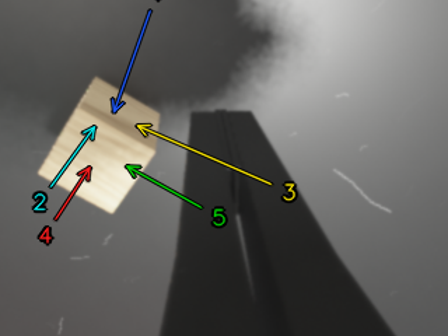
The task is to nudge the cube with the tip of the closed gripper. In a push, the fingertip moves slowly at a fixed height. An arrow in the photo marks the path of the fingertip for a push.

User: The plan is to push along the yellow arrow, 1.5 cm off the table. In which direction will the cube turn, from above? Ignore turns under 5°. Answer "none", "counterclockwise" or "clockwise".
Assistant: counterclockwise
